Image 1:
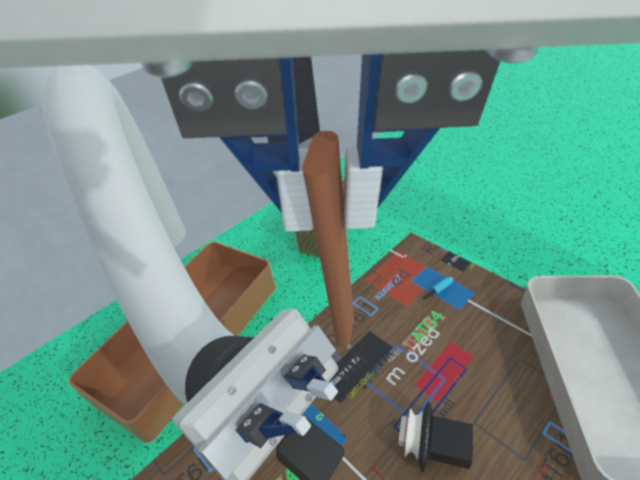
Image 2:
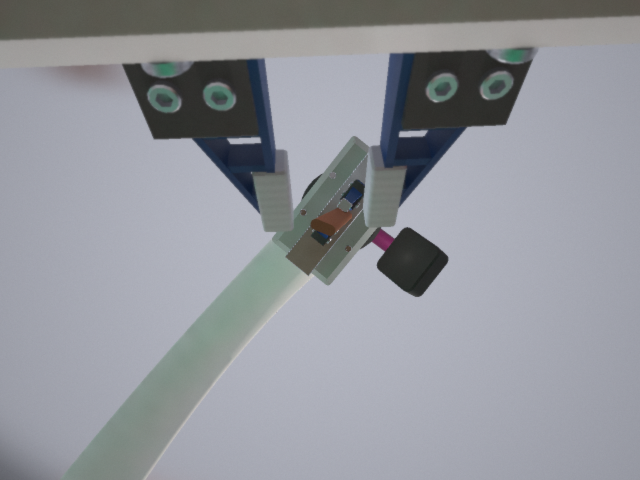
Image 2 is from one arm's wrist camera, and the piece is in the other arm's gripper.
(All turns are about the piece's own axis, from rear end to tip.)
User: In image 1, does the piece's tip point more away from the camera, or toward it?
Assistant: away
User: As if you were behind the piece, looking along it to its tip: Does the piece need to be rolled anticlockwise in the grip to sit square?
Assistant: yes
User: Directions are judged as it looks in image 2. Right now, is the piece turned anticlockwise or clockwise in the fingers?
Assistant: anticlockwise
